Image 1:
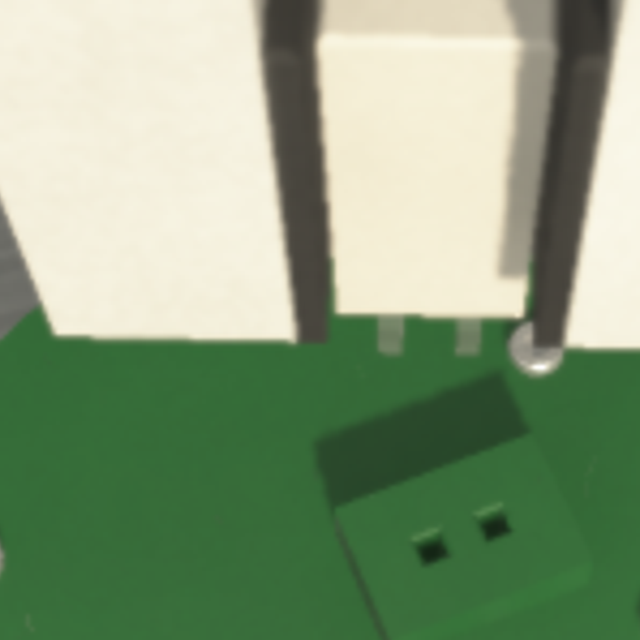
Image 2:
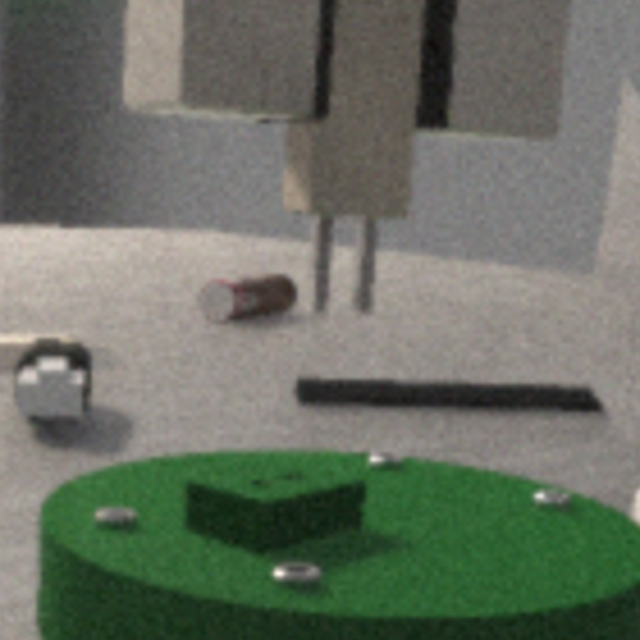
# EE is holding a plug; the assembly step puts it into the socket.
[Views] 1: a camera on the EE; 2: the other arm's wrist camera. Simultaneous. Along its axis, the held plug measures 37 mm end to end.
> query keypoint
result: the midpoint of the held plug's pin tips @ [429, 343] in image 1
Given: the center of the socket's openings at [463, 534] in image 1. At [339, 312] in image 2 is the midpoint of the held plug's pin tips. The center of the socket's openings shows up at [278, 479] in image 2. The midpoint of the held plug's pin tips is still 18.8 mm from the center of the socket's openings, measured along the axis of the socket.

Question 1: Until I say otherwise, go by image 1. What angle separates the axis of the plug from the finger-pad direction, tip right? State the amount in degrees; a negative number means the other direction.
0
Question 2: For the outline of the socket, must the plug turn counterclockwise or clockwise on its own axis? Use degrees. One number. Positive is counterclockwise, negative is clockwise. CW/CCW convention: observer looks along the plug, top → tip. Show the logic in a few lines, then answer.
Across its tip, its midline runs from [379, 342] to [479, 345]
Matched to the socket, that would run from [383, 361] to [475, 327]
So it's rolled about 24° clockwise
Answer: 24
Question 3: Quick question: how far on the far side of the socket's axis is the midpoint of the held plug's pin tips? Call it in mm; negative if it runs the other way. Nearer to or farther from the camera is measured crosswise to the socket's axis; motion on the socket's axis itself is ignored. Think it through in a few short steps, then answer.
Image 1: tip at [429, 343], socket at [463, 534]
Image 2: tip at [339, 312], socket at [278, 479]
Let g be the gap along the axis, d the offset away from image 1's camera, and s the offset to the right in image 1
s ≈ -3.0 mm
In image 1 it looks 12.4 mm out along the axis: 0.35 g + 0.93 d + 0.03 s = 12.4
In image 2 it looks 17.3 mm out along the axis: 0.97 g - 0.21 d - 0.09 s = 17.3
Solving: g = 18.9 mm, d = 6.3 mm
Answer: 6.3
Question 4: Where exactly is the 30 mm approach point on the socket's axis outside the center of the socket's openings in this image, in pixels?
[476, 355]
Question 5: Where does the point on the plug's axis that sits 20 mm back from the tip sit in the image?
[433, 183]
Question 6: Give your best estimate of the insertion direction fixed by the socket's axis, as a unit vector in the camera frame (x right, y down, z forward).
[-0.01, 0.38, 0.93]
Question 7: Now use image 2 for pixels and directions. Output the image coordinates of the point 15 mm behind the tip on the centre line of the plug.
[348, 162]
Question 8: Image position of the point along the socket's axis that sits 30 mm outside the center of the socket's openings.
[294, 197]
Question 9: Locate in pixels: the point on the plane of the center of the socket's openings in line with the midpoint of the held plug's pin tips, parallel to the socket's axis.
[327, 492]
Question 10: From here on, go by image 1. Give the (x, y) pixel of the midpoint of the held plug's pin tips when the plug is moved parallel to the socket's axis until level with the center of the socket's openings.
[426, 455]
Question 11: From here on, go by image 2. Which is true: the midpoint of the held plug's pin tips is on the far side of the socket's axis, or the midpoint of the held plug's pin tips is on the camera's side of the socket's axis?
Camera's side
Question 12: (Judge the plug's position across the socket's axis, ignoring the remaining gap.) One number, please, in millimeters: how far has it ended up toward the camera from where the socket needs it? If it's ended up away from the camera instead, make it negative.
+4.4 mm
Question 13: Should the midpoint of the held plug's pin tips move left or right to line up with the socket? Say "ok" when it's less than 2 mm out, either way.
Left
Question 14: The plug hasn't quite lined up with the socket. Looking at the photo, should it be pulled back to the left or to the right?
It should be pulled back to the left.
